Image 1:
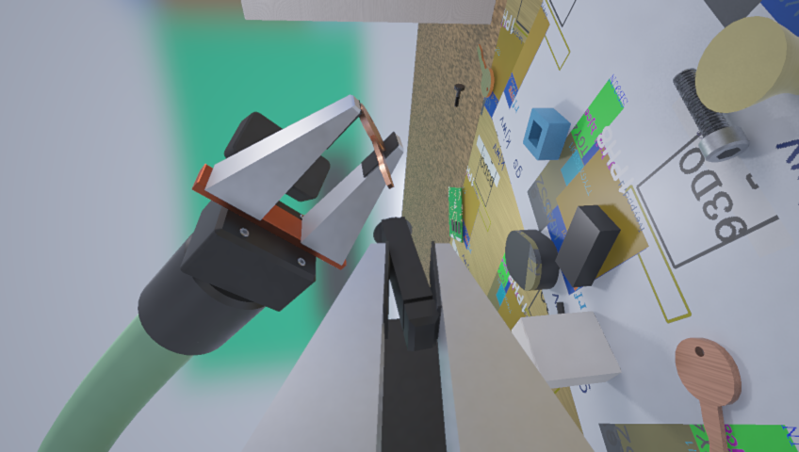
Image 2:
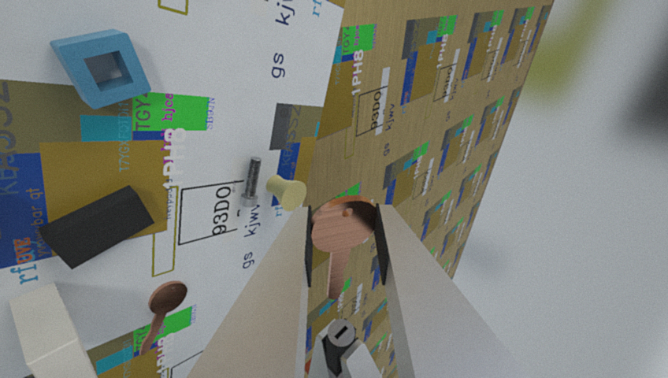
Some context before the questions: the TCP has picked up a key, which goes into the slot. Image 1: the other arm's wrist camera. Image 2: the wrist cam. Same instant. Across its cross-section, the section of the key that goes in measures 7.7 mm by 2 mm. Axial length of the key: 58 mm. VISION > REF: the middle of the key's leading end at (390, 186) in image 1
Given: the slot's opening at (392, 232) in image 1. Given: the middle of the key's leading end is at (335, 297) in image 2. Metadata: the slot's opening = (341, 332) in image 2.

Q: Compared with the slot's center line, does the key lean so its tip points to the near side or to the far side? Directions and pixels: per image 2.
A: near side
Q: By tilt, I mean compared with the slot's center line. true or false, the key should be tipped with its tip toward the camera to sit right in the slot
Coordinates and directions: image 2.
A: false
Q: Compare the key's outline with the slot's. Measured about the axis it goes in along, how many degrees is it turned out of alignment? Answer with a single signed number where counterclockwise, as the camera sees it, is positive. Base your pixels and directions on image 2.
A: -26 degrees
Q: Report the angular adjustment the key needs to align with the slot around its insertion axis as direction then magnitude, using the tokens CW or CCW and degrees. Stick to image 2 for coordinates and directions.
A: CCW 26
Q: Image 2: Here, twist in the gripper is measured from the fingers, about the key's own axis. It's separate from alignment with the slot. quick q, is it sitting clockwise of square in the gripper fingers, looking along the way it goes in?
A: no
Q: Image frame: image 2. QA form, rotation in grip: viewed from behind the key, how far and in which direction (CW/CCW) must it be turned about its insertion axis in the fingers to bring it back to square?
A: 18° CW
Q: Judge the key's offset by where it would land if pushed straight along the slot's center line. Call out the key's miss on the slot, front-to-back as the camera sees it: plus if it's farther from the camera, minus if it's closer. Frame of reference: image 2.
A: +2.9 mm
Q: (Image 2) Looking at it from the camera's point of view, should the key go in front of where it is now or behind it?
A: front
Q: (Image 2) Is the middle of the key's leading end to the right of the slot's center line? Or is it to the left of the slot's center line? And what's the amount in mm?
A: left, 3.3 mm
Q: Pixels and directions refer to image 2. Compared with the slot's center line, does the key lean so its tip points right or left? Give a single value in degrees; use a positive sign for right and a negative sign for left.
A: -4
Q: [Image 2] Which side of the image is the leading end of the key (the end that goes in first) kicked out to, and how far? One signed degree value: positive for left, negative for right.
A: 4°
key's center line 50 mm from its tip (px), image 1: (369, 124)
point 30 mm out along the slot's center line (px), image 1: (378, 185)
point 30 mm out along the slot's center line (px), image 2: (342, 301)
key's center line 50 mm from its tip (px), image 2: (345, 216)
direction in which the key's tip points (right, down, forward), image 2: [-0.07, 0.78, 0.63]
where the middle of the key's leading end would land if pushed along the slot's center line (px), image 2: (334, 326)
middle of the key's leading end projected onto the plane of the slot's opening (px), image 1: (405, 231)
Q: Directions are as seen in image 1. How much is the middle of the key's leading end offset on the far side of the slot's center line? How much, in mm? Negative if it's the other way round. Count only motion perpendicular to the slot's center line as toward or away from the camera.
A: 1.1
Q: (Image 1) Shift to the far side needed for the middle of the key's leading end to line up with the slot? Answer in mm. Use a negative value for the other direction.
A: -1.1
